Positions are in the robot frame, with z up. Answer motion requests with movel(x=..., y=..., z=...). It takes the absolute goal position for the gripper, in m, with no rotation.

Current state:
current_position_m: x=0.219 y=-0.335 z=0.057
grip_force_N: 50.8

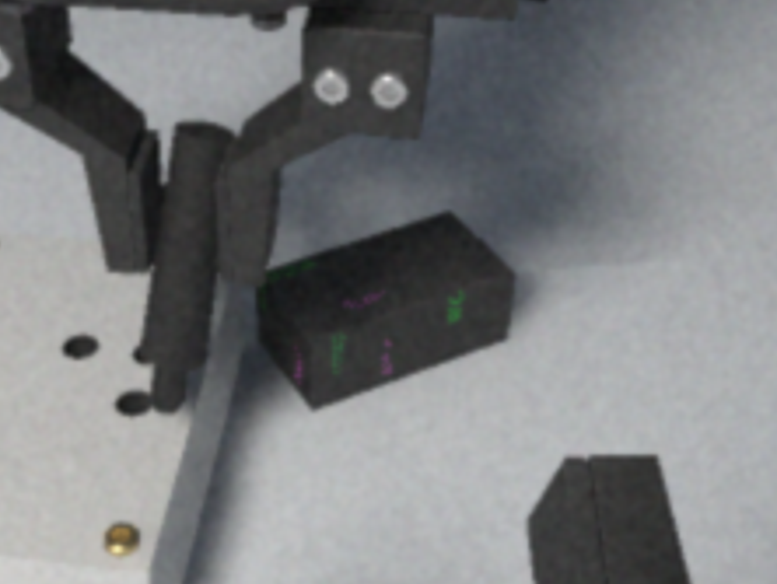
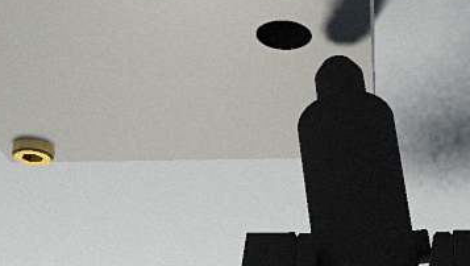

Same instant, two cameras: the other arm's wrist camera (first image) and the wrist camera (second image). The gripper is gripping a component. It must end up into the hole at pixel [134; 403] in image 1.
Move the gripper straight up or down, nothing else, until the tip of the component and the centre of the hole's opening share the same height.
movel(x=0.219, y=-0.335, z=0.054)
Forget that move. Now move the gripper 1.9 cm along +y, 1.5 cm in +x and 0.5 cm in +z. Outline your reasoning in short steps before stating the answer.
Now at x=0.219 y=-0.335 z=0.057
Move by x=0.015 y=0.019 z=0.005
x: 0.219 + 0.015 = 0.234
y: -0.335 + 0.019 = -0.316
z: 0.057 + 0.005 = 0.062
Answer: movel(x=0.234, y=-0.316, z=0.062)
